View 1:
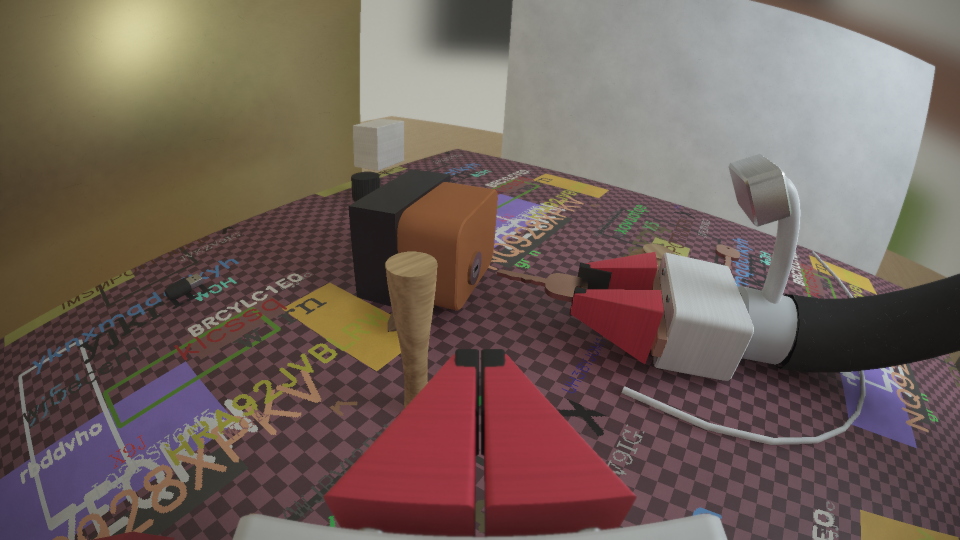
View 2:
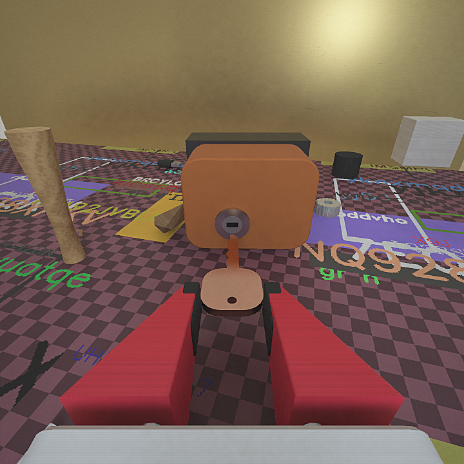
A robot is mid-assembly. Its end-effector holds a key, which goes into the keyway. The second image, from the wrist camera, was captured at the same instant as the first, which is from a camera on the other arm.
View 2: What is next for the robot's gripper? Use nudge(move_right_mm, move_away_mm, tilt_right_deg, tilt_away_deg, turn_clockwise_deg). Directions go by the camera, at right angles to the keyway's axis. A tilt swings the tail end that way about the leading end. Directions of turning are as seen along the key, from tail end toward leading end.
nudge(0.0, 0.0, -1, 0, 0)
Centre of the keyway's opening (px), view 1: (476, 268)
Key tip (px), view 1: (497, 272)
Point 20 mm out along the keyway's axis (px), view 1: (505, 274)
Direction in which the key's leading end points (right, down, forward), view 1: [-0.95, -0.20, 0.23]
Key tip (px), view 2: (231, 236)
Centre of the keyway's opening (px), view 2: (232, 224)
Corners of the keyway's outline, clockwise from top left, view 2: (226, 222), (238, 222), (238, 227), (226, 227)
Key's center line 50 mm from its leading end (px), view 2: (231, 296)
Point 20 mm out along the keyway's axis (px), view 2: (231, 241)
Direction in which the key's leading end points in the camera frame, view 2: [0.00, -0.50, 0.86]
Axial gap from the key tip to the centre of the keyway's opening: 15 mm
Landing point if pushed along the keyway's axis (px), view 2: (232, 224)
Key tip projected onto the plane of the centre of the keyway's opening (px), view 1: (476, 268)
